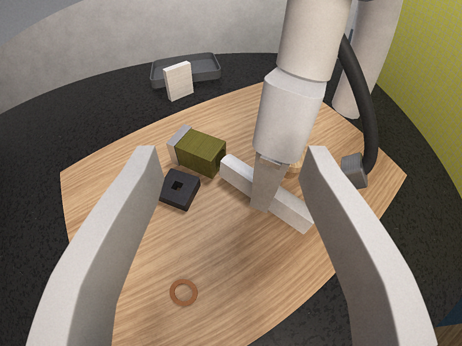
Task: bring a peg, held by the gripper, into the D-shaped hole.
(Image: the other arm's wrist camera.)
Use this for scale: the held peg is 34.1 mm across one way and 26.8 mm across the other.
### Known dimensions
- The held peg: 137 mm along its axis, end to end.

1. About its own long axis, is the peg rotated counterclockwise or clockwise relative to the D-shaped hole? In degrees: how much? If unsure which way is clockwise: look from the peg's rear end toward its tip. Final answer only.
clockwise, 8°
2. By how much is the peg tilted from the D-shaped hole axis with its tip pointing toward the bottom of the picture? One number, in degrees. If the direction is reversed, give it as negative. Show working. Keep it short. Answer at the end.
Tip at [223, 164]
50 mm back along its center line: [254, 185]
If it were straight, that would be at [258, 179]
The difference has a component of 7.0 px toward the bottom of the picture
At about 0.78 px/mm, that's 7.0 / 0.78 = 9.0 mm
Its rear end leans asin(9.0 / 50) = 10° that way, so its tip points toward the top of the picture
=> -10
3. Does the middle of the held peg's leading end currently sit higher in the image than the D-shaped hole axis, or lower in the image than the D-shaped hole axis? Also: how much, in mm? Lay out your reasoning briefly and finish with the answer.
Tip at [223, 164], D-shaped hole at [219, 160]
Gap along the axis ≈ 10.1 mm
Pushed straight in, it lands at [217, 161]
Its miss has a component of 1.8 px toward the bottom of the picture
Scale that way ≈ 0.73 px/mm
Offset = 1.8 / 0.73 = 2.5 mm
=> lower, 2.5 mm
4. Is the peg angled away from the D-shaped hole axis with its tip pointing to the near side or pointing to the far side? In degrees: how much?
far side, 7°
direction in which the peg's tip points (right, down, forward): [-0.77, -0.52, 0.36]
